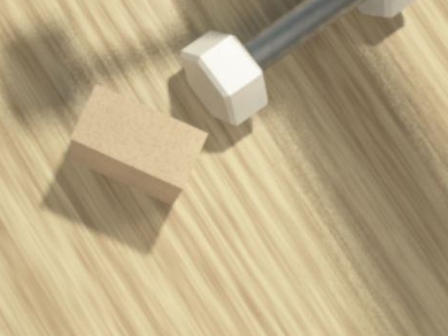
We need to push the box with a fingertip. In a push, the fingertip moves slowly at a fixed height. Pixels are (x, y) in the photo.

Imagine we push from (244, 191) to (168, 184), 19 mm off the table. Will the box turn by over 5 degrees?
Yes.
